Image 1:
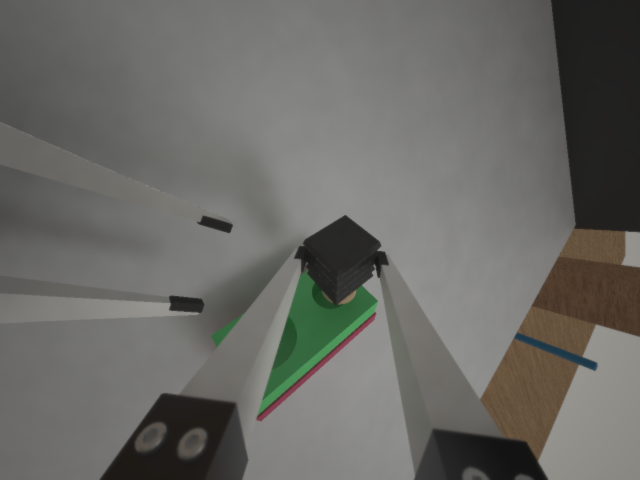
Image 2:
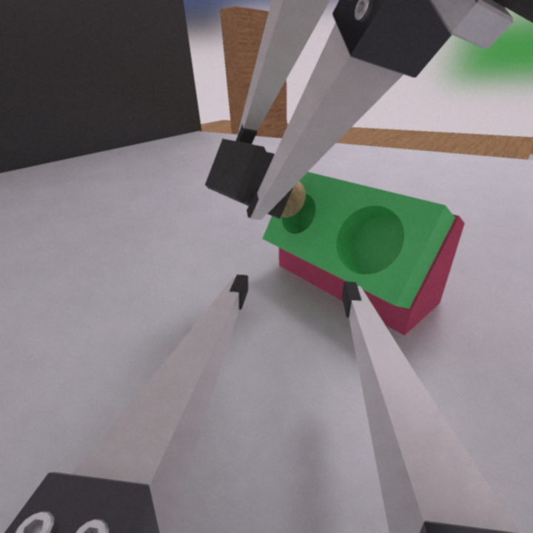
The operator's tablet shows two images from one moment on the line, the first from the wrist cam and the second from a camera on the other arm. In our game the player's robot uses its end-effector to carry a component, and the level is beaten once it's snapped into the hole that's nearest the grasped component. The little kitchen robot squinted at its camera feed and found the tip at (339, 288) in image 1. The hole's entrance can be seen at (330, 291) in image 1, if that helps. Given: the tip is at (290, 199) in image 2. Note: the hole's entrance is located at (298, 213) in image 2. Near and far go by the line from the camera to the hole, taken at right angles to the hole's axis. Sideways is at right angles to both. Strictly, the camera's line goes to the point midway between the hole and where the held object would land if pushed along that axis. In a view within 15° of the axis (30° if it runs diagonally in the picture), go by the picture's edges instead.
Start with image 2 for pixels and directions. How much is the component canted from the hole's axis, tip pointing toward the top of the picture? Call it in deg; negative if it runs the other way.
0.0
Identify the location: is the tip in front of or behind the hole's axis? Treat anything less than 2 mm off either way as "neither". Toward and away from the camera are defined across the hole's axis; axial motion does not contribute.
behind
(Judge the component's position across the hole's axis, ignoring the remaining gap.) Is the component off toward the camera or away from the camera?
away from the camera
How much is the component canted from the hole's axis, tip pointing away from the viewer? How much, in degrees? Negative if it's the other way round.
0.0
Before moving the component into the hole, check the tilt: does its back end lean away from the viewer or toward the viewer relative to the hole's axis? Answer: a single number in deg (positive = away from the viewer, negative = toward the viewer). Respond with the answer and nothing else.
0.0
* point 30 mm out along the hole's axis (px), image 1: (330, 268)
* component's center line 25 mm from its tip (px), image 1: (340, 268)
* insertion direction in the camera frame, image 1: [0.03, 0.65, 0.76]
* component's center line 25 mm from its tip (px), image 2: (264, 185)
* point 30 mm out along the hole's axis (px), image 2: (267, 198)
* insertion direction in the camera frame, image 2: [0.66, 0.17, 0.73]
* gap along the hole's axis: 8 mm
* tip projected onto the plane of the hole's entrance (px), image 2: (298, 203)
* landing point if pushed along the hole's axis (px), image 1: (338, 294)
